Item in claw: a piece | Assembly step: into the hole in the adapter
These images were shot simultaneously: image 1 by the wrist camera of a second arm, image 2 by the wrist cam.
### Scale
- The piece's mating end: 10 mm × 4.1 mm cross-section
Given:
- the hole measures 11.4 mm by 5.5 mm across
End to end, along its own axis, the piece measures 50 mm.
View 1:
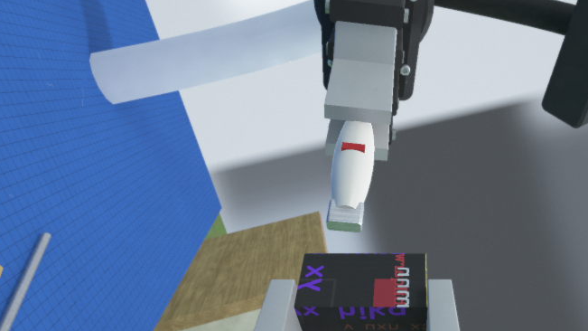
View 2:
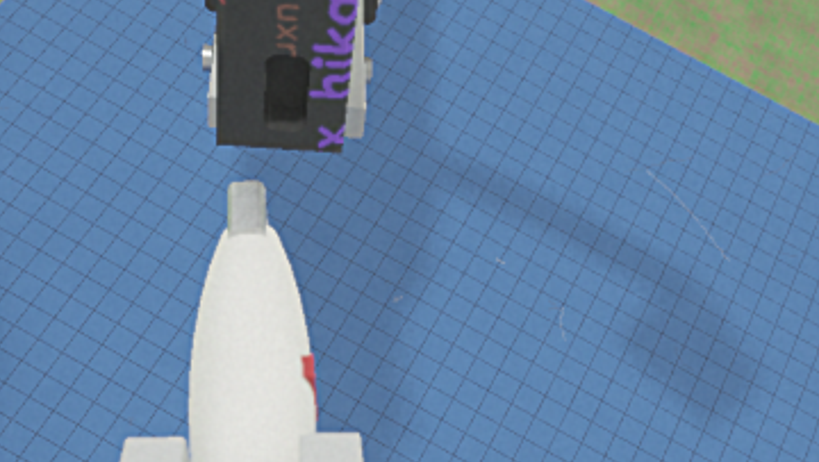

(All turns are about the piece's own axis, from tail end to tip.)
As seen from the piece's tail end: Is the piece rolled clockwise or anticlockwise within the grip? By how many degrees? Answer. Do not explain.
0°
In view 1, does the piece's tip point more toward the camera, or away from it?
toward
